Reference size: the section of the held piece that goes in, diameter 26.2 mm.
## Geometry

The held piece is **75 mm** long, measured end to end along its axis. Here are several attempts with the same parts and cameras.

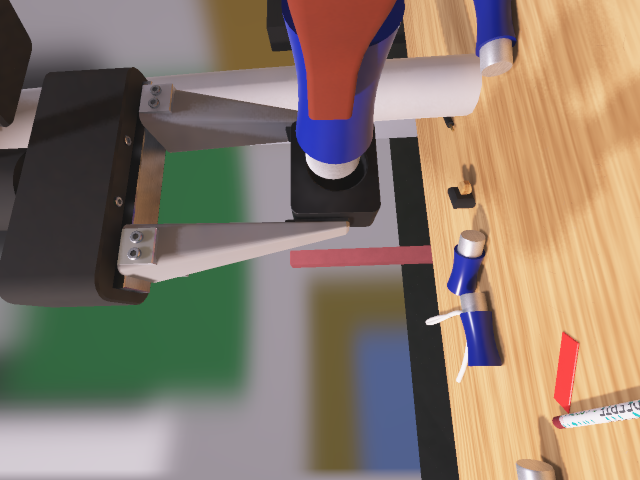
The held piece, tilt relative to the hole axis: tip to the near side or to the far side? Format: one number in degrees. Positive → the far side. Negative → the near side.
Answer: -2
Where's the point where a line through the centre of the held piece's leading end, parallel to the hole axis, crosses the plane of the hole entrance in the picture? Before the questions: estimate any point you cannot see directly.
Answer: (332, 162)
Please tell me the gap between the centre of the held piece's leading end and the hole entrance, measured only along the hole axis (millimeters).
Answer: 6.1 mm

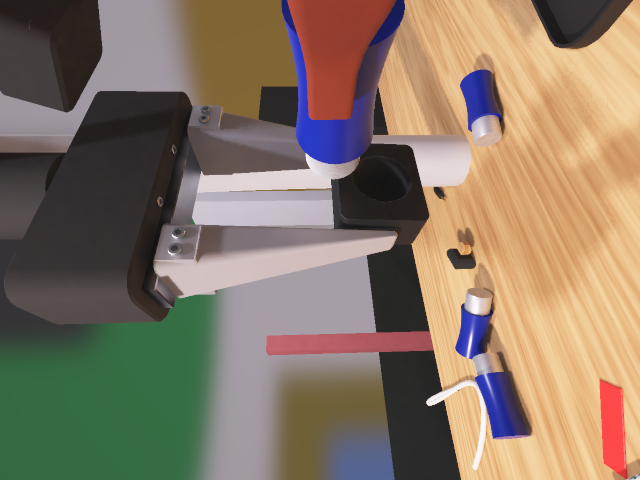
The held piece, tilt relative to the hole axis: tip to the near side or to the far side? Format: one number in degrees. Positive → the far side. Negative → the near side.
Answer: 14
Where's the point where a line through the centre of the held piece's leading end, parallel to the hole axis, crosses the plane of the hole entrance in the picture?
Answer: (330, 172)
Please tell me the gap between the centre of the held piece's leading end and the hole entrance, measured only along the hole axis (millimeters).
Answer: 11.2 mm

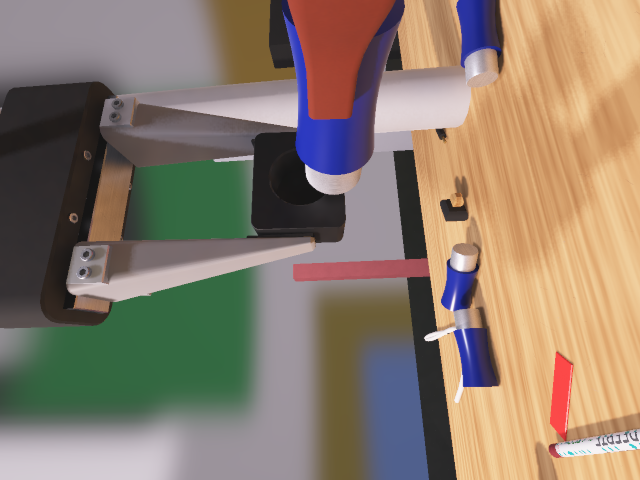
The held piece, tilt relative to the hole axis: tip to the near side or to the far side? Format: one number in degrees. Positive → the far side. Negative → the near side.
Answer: -7
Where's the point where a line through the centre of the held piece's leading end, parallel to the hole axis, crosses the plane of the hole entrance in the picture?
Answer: (333, 174)
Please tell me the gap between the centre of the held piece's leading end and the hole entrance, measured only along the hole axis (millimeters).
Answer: 1.8 mm

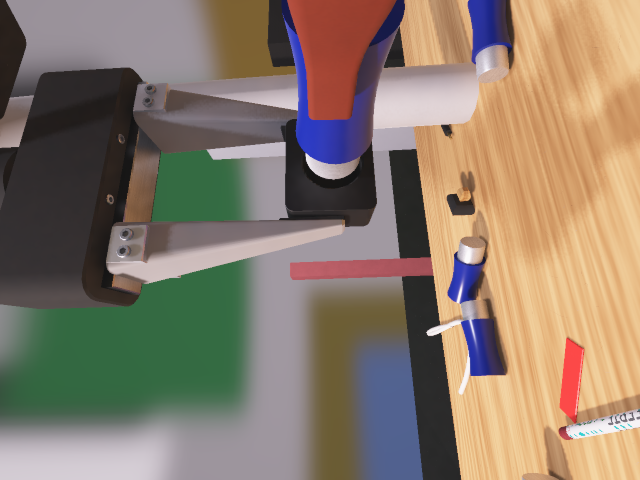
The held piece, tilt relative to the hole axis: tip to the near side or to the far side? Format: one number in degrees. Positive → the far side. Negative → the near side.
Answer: 0
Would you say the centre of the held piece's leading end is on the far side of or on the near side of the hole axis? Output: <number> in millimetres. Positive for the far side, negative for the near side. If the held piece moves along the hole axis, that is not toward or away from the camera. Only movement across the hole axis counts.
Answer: 0.0
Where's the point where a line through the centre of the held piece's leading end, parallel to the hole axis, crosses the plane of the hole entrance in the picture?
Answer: (332, 160)
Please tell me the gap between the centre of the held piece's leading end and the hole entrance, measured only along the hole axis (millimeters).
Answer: 3.7 mm

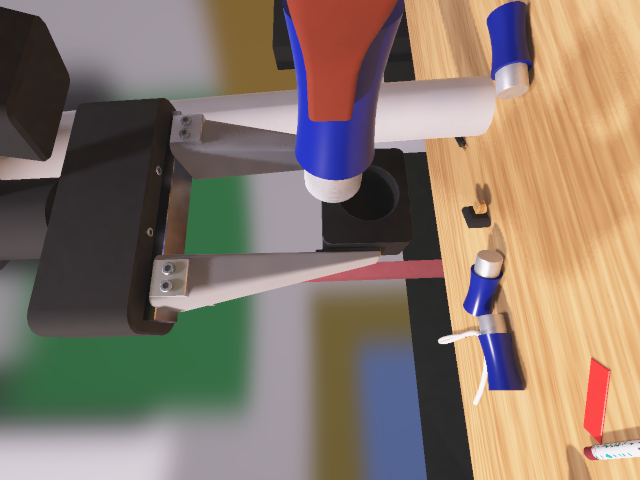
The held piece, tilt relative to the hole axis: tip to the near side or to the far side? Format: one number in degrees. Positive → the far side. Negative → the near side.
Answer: -12
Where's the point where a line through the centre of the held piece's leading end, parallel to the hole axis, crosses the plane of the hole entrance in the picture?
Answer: (332, 192)
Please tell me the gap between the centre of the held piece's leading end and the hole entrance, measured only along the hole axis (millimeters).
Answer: 11.5 mm
